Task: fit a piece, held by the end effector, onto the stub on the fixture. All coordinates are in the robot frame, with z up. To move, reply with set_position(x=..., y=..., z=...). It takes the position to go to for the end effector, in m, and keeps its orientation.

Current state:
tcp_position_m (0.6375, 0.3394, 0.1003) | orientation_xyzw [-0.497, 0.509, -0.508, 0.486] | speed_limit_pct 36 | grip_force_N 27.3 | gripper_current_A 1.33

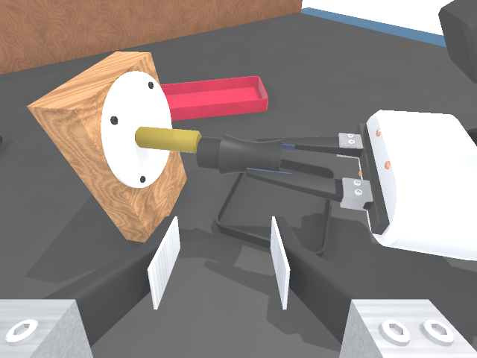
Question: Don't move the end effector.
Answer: set_position(x=0.6375, y=0.3394, z=0.1003)
